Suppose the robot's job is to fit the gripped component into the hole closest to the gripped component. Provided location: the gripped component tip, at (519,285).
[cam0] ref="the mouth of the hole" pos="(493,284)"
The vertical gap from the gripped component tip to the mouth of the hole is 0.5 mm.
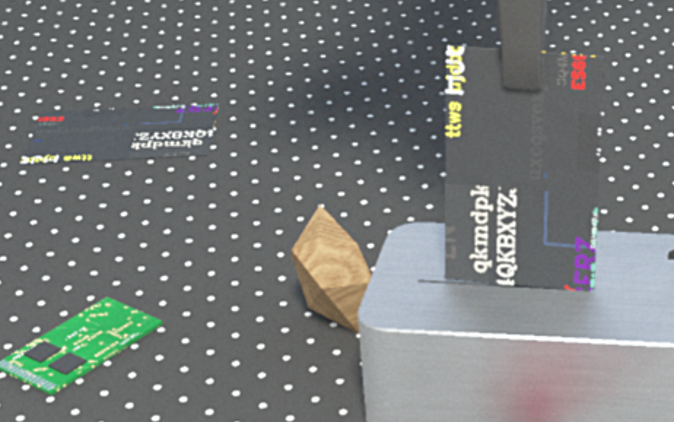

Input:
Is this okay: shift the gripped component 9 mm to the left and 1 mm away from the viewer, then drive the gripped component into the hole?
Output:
Not yet. Tilt the gripped component's tail end 3° to the left and 10° toward the viewer, pivoting on its leading end. Roll it 2° anticlockwise, as seen from its tail end. Then make that move, and slide it straight in.

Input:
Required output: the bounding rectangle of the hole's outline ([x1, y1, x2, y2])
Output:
[418, 279, 567, 289]

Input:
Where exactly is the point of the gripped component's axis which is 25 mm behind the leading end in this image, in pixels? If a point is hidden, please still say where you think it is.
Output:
(520,219)

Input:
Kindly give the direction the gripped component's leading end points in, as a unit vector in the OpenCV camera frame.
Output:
[-0.05, 0.94, 0.34]

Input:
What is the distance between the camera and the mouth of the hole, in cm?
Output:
55.5 cm

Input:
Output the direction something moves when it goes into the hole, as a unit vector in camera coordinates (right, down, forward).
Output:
[-0.02, 0.86, 0.50]

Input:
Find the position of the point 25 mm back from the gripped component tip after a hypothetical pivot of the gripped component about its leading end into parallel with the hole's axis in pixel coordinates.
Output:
(517,225)

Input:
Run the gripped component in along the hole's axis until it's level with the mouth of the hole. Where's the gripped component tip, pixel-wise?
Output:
(519,286)
